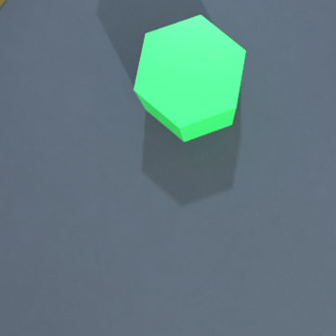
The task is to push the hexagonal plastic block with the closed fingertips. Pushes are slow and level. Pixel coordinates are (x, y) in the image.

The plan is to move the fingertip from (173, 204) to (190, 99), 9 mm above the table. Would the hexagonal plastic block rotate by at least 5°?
No
